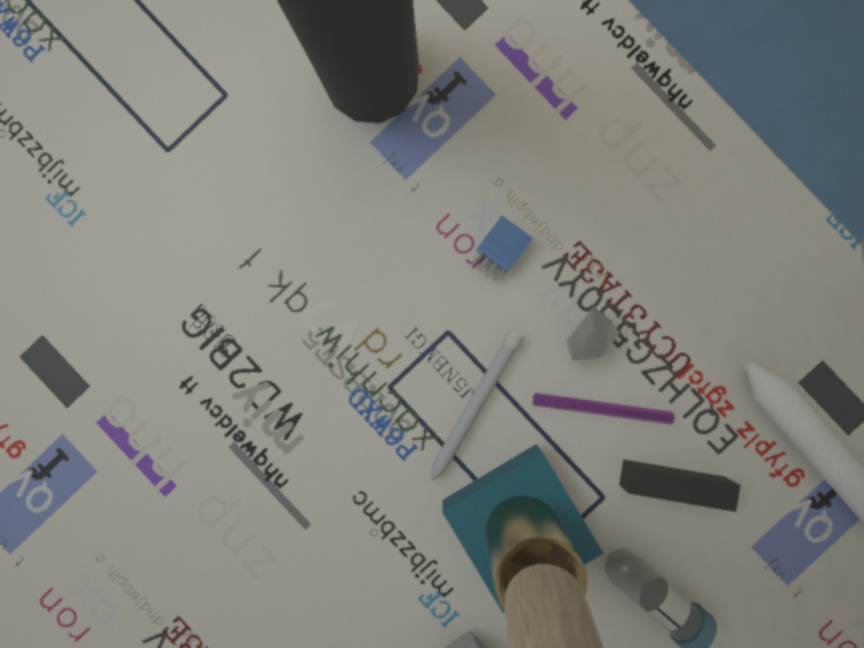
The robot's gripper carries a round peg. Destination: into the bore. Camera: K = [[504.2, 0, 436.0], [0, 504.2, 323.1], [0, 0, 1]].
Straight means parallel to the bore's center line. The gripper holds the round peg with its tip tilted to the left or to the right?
The tip is tilted to the right.
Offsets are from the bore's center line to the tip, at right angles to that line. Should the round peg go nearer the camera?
No
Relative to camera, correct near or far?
Far
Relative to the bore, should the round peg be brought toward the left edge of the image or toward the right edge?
It should be brought toward the right edge.
